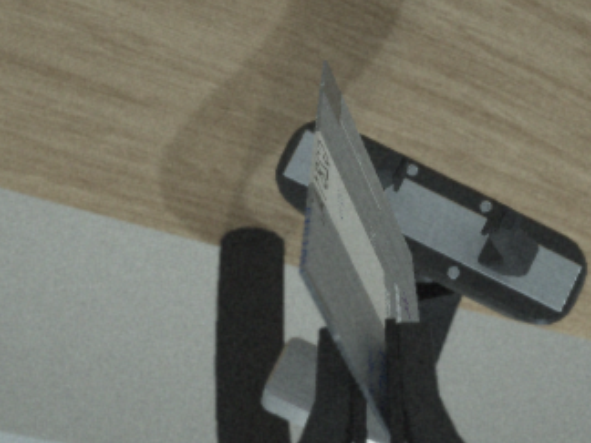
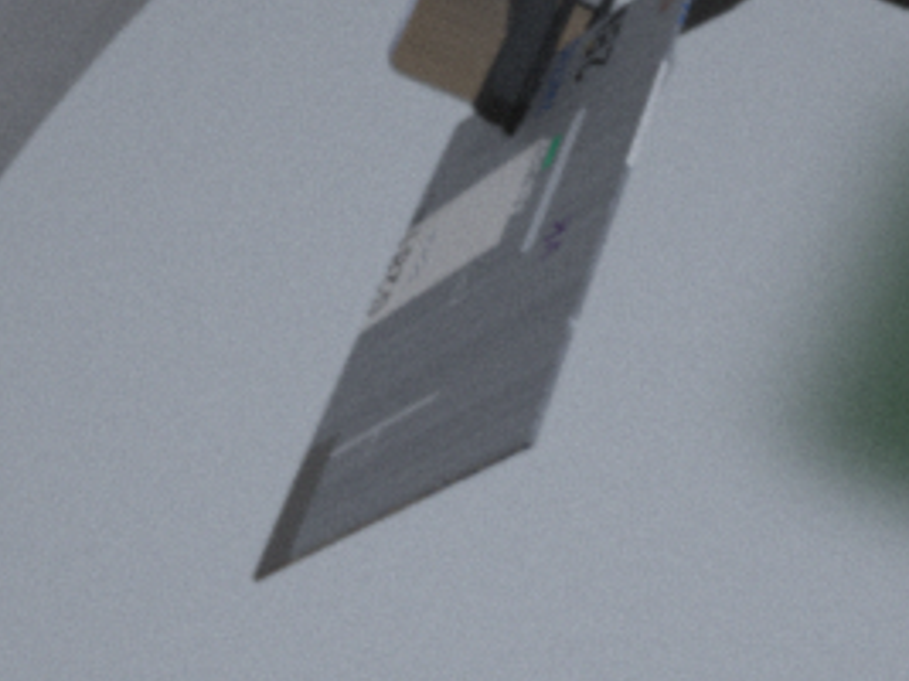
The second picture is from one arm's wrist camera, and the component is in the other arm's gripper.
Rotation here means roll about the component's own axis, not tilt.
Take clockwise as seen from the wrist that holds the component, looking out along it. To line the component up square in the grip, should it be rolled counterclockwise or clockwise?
Clockwise

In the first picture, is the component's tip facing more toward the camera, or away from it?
Away
